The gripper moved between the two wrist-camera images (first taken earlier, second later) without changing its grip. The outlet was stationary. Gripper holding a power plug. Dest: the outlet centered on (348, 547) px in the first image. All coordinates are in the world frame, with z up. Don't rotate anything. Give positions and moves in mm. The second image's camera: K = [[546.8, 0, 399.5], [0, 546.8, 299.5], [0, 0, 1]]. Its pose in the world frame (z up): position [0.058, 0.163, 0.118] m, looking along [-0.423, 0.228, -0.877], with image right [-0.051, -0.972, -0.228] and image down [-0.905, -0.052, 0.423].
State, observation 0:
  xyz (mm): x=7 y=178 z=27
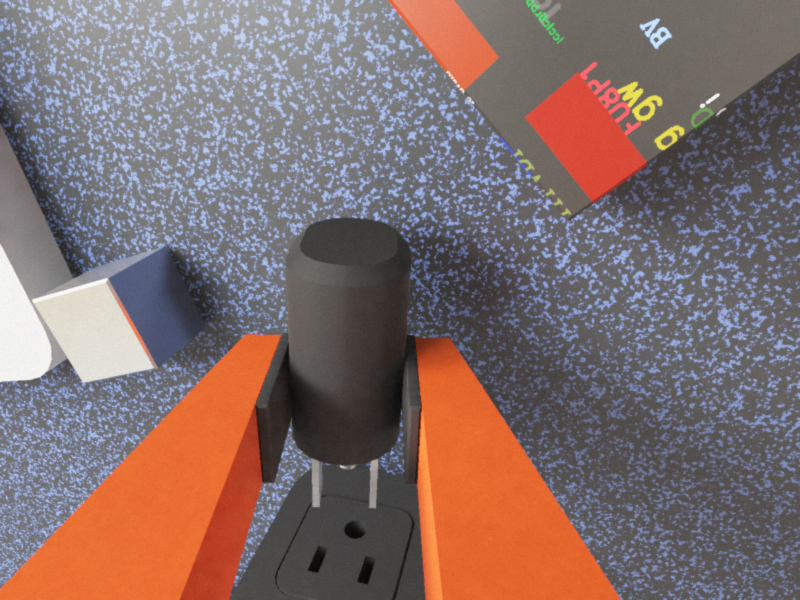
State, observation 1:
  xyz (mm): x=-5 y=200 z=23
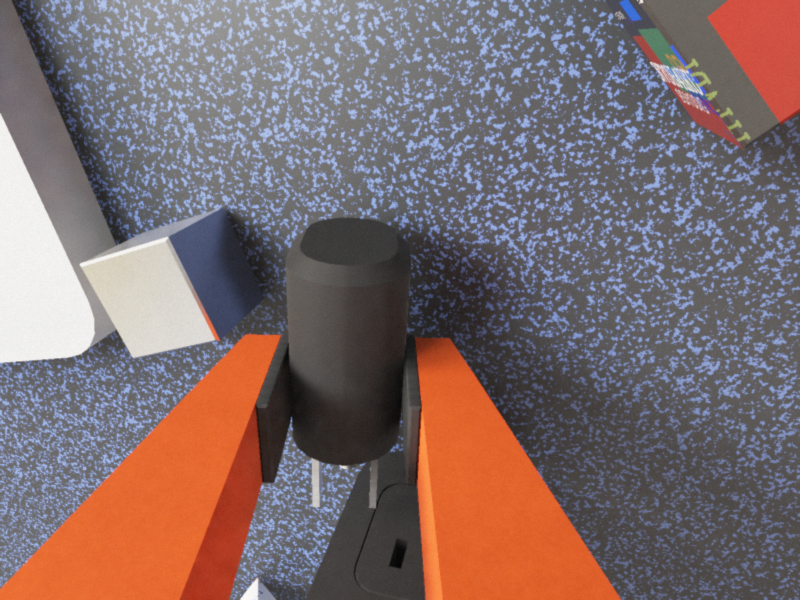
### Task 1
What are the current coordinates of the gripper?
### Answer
x=-5 y=200 z=23
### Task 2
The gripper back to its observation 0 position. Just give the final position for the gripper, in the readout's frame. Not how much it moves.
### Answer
x=7 y=178 z=27
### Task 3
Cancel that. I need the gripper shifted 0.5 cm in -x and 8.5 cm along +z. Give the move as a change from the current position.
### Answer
x=-5 y=0 z=85
